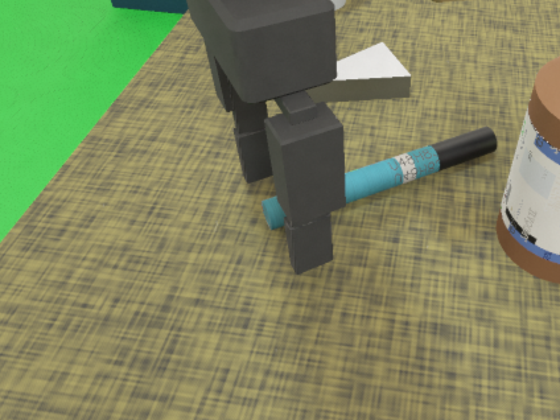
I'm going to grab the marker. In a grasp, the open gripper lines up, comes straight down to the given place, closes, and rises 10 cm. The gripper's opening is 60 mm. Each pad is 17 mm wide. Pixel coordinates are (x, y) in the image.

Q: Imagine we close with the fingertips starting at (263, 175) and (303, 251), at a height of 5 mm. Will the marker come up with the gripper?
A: Yes
